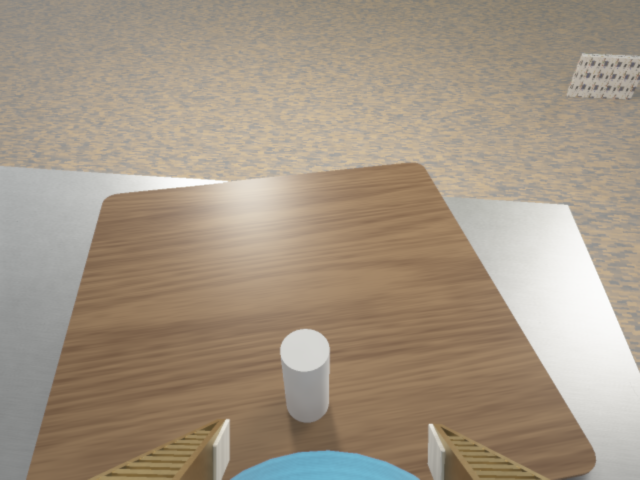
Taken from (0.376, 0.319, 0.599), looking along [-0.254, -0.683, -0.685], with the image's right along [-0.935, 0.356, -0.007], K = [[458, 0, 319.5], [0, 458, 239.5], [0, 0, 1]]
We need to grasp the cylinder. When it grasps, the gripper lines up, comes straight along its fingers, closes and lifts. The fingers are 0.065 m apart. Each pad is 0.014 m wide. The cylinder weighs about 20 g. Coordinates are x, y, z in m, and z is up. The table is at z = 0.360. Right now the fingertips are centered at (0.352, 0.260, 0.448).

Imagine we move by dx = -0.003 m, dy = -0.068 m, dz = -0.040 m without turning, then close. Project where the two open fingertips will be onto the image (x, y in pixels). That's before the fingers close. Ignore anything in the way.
(216, 343) and (349, 345)

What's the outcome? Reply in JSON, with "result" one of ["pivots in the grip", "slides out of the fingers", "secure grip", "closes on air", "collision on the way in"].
{"result": "secure grip"}

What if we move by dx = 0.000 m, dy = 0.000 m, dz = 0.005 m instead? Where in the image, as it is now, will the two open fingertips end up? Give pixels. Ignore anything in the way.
(227, 432) and (430, 437)

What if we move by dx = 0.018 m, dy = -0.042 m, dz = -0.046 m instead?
(183, 410) and (328, 413)

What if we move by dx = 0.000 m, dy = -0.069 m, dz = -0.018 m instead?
(202, 314) and (343, 317)
